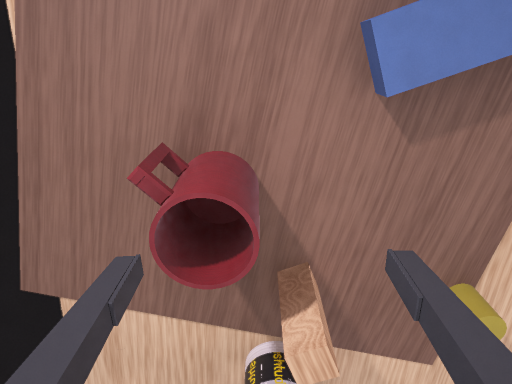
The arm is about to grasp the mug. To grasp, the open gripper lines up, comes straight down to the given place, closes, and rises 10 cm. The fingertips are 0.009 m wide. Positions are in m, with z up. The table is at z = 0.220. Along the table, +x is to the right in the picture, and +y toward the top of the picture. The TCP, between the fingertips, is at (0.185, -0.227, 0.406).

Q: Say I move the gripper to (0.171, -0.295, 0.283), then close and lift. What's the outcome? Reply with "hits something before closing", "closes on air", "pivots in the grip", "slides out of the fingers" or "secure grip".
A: hits something before closing

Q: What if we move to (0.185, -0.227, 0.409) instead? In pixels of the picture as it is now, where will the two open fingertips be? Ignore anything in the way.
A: (139, 269) and (388, 263)
